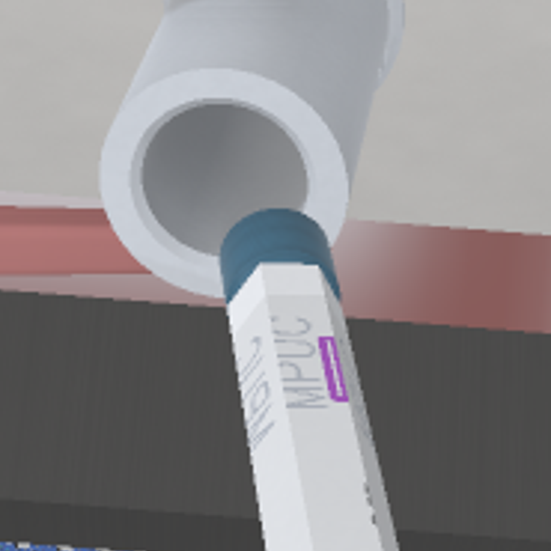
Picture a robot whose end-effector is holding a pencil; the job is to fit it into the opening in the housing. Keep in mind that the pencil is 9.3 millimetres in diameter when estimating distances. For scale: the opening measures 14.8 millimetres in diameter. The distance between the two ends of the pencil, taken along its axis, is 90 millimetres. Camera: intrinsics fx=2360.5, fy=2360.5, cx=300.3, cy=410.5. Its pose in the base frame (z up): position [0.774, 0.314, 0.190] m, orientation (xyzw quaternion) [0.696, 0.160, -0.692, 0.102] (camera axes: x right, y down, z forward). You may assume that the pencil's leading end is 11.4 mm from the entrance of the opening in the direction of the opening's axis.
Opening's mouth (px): [223, 186]
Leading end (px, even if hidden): [273, 250]
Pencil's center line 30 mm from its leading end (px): [314, 458]
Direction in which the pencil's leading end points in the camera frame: [-0.11, -0.56, 0.82]
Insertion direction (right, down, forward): [0.12, -0.50, 0.86]
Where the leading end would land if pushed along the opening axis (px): [290, 193]
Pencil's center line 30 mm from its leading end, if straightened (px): [220, 433]

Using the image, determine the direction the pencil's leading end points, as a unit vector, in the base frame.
[-0.97, 0.21, 0.14]

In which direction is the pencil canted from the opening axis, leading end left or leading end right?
Left

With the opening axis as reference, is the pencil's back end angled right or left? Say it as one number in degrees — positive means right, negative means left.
13.7

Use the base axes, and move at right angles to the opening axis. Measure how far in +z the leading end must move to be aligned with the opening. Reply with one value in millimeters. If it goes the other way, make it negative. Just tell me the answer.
5.9

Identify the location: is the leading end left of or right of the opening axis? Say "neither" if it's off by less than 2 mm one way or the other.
Right

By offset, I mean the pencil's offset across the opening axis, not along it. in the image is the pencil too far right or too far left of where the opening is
too far right

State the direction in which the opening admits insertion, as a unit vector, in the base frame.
[-0.98, 0.16, -0.10]
